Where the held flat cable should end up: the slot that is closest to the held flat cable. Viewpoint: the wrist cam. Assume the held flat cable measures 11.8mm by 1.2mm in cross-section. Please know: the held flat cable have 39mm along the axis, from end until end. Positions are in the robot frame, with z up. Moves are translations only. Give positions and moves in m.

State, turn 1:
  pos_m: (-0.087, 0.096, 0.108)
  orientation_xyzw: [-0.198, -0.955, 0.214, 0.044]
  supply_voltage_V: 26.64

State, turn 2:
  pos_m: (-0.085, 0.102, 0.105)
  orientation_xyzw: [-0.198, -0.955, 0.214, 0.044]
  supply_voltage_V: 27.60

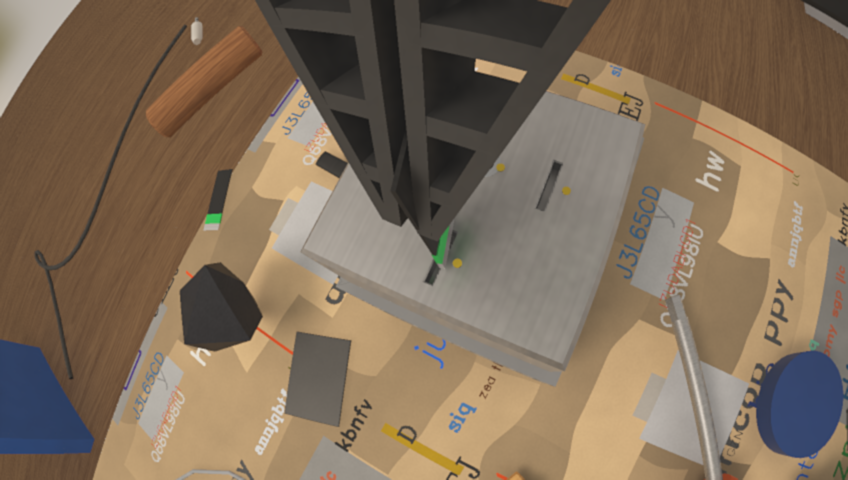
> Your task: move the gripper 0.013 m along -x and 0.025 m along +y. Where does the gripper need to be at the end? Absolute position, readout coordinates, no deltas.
(-0.098, 0.127, 0.105)
